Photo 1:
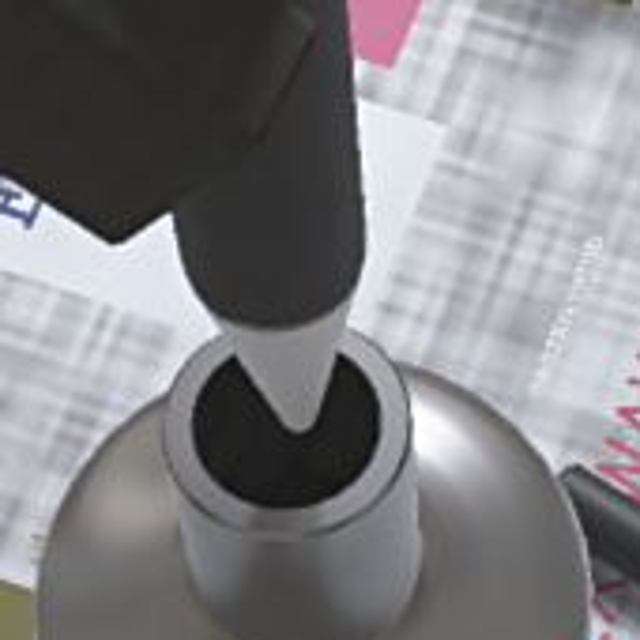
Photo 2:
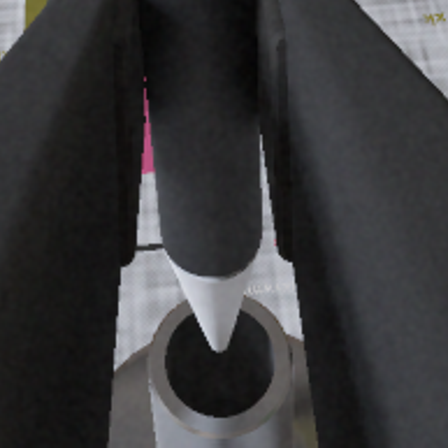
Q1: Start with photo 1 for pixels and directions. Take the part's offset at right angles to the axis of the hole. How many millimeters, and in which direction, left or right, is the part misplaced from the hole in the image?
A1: 0.9 mm, right
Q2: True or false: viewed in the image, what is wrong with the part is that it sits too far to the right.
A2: True
